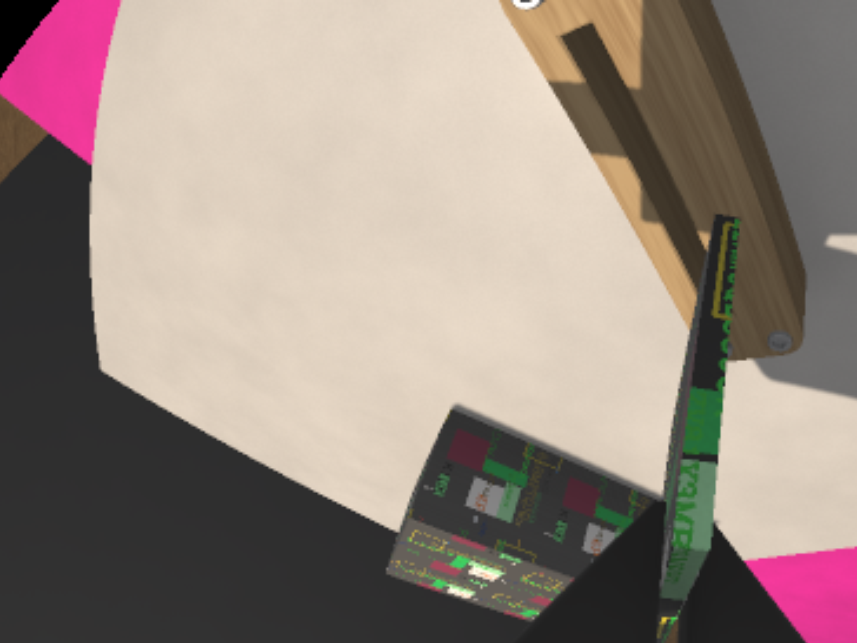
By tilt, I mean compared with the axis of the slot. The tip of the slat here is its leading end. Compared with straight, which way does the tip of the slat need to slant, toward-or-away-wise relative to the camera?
Away from the camera
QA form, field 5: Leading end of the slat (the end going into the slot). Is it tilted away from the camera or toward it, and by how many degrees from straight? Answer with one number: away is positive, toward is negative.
-2°
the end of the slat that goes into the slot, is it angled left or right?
left
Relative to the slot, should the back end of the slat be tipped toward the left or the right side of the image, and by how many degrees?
Toward the left side, 4 degrees
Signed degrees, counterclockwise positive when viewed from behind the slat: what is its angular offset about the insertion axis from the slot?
-29
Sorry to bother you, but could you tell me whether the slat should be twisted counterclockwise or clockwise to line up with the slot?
Counterclockwise
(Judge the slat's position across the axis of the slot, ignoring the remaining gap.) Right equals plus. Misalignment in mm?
15.5 mm
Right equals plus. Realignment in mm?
-15.5 mm
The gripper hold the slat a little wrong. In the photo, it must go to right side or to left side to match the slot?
Left side
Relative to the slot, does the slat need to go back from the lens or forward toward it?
Forward toward the lens, 26.5 mm.
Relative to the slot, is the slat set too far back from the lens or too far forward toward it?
Too far back from the lens, 26.5 mm.
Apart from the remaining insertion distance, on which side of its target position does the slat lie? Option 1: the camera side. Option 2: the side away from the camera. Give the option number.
2
